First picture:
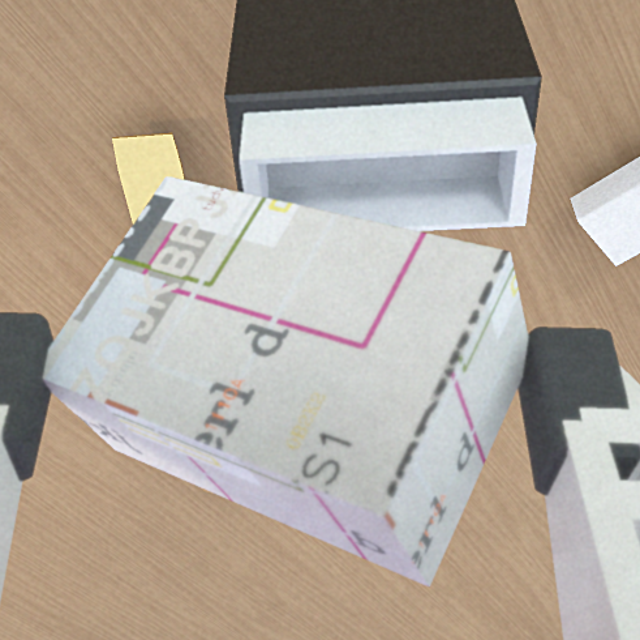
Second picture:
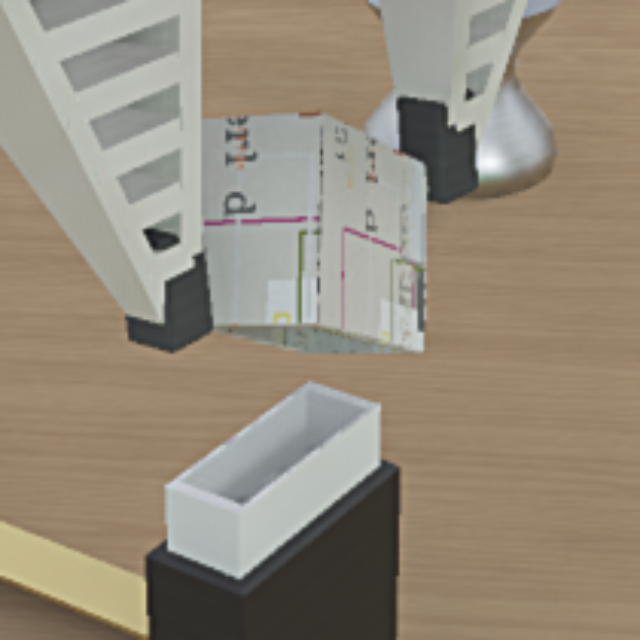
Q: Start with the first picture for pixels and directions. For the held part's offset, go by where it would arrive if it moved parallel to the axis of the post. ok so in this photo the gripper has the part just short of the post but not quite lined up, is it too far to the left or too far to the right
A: too far to the left
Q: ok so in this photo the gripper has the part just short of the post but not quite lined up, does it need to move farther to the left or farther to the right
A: farther to the right
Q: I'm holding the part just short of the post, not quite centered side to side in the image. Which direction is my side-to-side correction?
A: Rightward.
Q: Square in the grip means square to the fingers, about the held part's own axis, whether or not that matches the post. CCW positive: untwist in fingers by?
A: -22°
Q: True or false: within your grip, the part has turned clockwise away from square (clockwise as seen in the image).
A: False
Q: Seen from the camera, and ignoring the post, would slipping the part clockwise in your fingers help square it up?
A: Yes
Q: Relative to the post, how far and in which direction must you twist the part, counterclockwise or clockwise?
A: Twist it 11° clockwise.
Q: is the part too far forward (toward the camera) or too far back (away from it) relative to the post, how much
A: too far forward, 2 mm
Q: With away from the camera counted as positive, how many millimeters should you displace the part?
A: 2 mm
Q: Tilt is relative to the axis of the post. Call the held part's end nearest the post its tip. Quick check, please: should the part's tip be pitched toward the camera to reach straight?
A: No
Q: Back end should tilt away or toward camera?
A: toward
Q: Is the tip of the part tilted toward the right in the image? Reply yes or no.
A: yes
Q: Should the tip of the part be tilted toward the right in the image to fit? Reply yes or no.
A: no
